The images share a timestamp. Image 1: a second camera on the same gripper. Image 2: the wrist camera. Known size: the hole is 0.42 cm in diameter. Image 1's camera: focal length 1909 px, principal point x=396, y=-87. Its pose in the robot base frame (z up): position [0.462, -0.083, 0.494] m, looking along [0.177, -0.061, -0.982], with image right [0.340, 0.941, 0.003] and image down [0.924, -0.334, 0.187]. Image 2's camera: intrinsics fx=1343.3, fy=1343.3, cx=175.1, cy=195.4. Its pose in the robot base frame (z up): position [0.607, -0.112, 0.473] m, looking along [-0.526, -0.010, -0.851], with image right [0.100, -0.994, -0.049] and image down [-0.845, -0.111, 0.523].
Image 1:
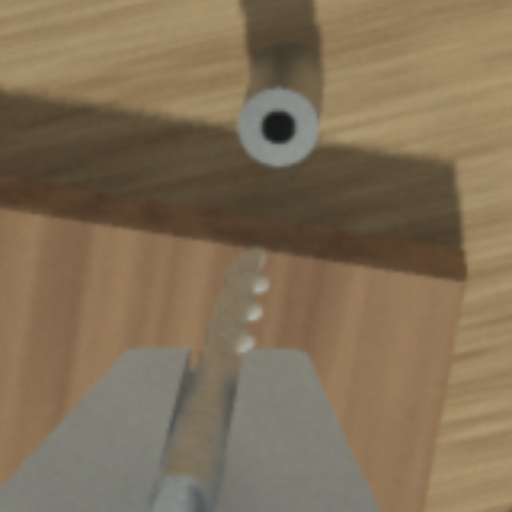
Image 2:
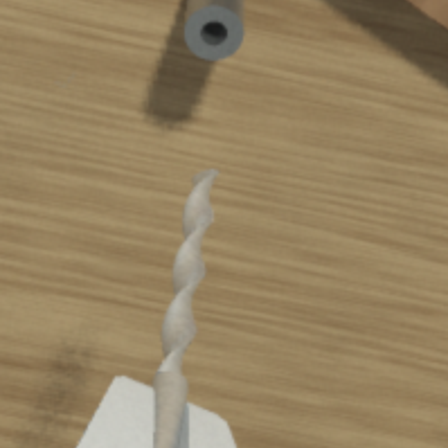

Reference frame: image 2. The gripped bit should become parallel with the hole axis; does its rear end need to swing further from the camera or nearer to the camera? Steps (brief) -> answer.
Leading end at x=205, y=176
30 mm back along its center line: x=177, y=343
If it were straight, that would be at x=196, y=316
The difference has a component of 29.3 px further from the camera
At about 7.26 px/mm, that's 29.3 / 7.26 = 4.0 mm
Its rear end leans asin(4.0 / 30) = 8° that way, so its leading end points nearer to the camera
=> Nearer
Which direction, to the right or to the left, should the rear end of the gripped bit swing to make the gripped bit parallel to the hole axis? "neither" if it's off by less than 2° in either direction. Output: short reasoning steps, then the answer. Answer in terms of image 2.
Leading end at x=205, y=176
30 mm back along its center line: x=177, y=343
If it were straight, that would be at x=196, y=316
The difference has a component of 18.3 px to the left
At about 9.09 px/mm, that's 18.3 / 9.09 = 2.0 mm
Its rear end leans asin(2.0 / 30) = 4° that way, so its leading end points to the right
=> Right
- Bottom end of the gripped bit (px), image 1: x=251, y=265
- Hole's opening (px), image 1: x=278, y=127
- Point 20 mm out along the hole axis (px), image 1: x=267, y=183
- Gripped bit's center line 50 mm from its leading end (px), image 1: x=203, y=430
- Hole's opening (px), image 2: x=213, y=33
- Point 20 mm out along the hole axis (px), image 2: x=210, y=92
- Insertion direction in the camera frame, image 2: [0.05, -0.52, 0.85]
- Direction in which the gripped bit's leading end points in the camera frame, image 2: [0.12, -0.63, 0.77]
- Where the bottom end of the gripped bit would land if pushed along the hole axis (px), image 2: x=213, y=33
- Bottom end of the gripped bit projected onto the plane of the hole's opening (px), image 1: x=278, y=127
